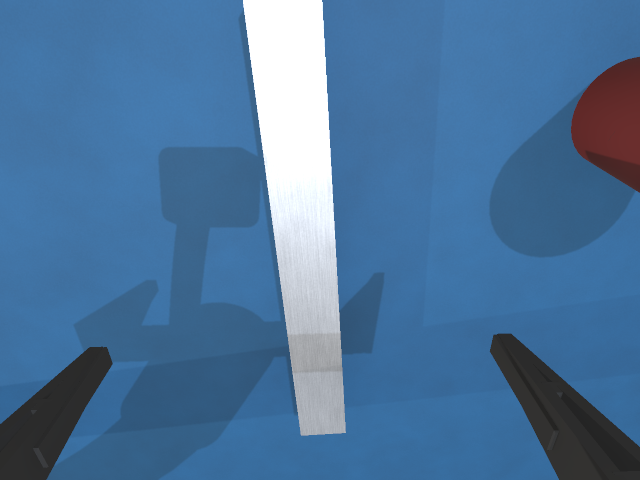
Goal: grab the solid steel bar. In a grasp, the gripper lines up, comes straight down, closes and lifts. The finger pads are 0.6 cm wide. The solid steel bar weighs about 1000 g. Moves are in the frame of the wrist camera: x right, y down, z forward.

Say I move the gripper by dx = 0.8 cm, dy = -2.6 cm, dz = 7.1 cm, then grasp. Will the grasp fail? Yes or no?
No

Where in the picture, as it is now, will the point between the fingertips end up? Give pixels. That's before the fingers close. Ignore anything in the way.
[326, 250]

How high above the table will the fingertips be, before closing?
1.4 cm
